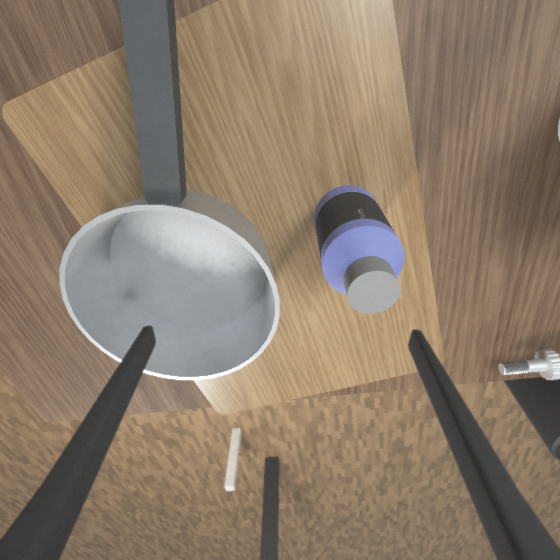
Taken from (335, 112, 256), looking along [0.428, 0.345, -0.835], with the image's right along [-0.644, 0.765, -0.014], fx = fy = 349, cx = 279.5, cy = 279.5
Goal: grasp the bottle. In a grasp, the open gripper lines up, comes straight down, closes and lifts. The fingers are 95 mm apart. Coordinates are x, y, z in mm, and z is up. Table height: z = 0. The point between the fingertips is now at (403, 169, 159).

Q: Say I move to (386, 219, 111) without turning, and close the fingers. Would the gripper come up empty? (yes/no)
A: yes

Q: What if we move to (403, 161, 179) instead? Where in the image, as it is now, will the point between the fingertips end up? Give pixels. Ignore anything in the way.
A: (262, 368)

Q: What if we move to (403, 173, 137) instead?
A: (290, 305)

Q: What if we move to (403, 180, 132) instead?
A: (301, 307)

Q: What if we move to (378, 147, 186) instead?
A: (278, 312)
